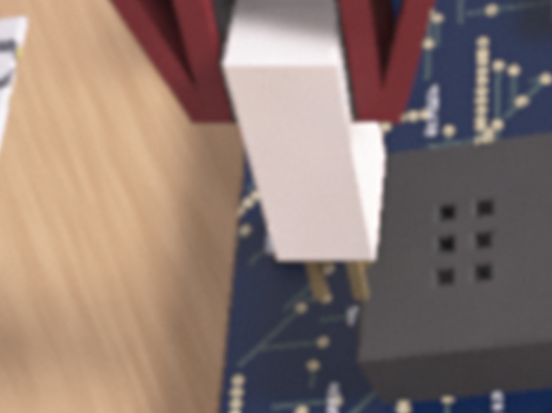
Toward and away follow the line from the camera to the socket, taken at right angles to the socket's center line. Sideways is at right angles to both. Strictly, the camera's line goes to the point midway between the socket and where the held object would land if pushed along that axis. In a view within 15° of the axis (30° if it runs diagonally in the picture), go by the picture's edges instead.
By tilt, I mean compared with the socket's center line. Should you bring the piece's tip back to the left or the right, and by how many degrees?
The right, 11°

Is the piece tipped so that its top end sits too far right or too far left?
right

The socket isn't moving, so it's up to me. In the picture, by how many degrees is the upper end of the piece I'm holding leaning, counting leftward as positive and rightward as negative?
-11°

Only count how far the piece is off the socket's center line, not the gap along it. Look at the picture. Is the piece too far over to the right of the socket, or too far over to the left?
left

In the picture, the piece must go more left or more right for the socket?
More right

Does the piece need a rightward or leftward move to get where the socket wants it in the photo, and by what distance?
Rightward, 10.5 mm
